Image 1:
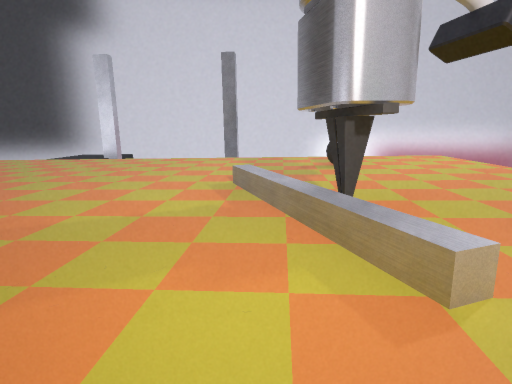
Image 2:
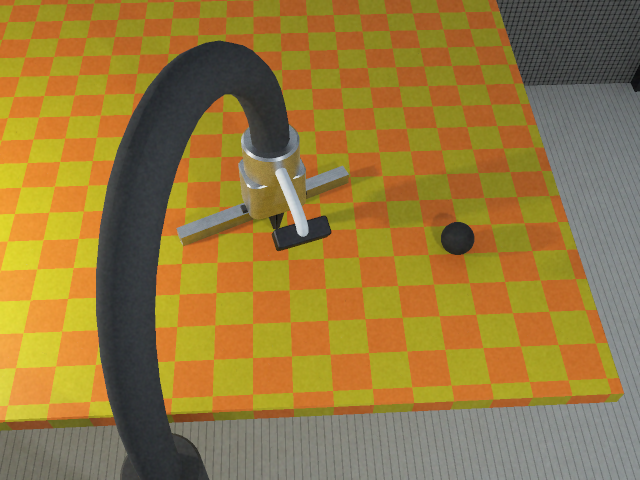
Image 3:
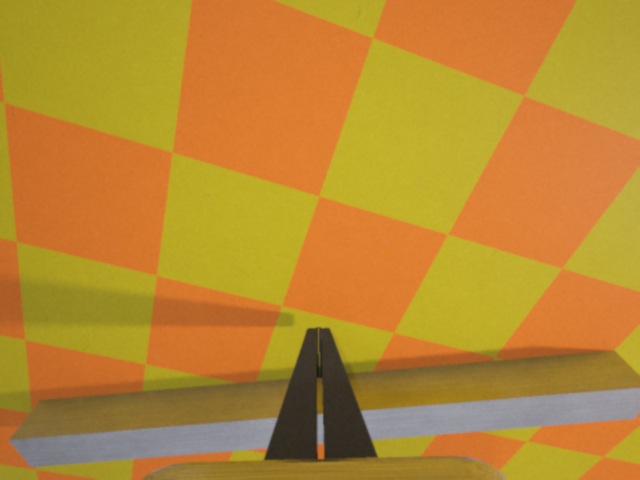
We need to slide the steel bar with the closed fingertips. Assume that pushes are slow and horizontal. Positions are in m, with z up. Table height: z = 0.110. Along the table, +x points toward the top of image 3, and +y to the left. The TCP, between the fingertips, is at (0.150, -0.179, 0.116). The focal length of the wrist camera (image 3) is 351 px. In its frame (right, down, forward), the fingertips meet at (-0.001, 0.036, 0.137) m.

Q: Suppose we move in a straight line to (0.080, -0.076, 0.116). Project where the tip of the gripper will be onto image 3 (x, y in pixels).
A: (104, 446)

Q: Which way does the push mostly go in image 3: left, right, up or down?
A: left

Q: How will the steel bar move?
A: It slides, and turns counterclockwise by about 10° (seen from above).

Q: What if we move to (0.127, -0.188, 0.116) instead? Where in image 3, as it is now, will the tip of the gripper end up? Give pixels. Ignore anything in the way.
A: (341, 374)
